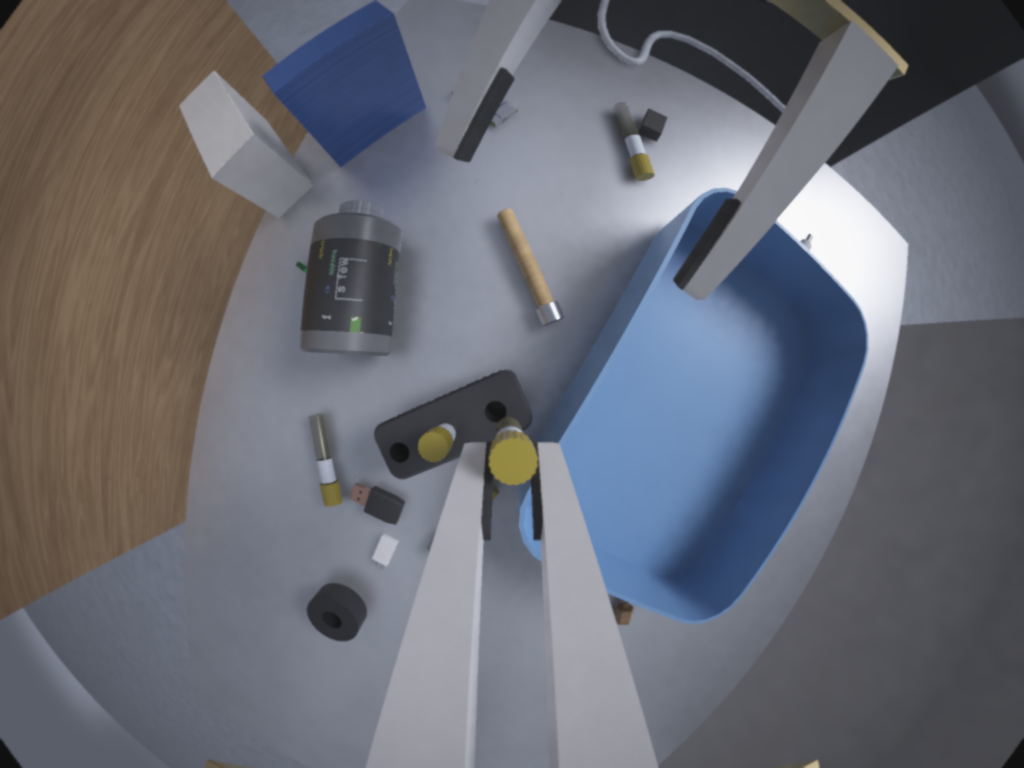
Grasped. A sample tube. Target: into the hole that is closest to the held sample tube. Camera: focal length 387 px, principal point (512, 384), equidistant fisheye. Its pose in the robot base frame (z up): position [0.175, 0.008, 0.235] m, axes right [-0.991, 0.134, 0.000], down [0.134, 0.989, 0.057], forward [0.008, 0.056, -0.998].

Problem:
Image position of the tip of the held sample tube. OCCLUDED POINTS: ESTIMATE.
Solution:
(508, 429)
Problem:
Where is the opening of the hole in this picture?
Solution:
(495, 411)
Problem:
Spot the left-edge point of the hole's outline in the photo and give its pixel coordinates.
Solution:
(484, 411)
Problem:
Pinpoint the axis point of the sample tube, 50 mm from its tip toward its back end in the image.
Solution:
(512, 453)
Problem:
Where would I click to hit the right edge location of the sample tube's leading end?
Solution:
(519, 429)
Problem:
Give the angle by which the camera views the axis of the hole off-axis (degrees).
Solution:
7.8°
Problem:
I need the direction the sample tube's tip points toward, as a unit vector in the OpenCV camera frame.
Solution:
[-0.03, -0.03, 1.00]
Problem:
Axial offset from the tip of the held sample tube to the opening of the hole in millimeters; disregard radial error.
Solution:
Hard to tell from nearly end-on: about 21 to 42 mm. A side view would help.
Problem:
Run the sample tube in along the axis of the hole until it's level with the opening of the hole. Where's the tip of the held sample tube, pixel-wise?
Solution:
(509, 418)
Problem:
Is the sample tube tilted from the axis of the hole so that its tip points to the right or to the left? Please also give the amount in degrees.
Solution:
Left, 1.8°
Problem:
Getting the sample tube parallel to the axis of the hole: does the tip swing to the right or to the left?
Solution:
Right
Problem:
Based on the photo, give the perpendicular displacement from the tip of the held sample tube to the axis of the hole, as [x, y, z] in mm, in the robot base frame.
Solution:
[6.3, -4.5, 0.0]
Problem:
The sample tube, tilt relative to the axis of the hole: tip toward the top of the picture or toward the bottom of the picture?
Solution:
Down
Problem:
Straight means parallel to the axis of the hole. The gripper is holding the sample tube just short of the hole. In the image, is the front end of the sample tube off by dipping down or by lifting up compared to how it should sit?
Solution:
down
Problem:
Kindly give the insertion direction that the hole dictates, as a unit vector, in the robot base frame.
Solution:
[0.00, 0.00, -1.00]
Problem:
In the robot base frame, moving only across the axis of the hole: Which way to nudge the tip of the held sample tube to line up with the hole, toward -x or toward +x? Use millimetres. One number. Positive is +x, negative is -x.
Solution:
6
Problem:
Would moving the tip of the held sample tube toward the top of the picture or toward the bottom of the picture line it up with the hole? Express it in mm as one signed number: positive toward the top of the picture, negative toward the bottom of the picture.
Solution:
4
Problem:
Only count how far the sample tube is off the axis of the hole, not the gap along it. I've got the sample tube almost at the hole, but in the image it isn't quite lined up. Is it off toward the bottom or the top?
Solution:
bottom
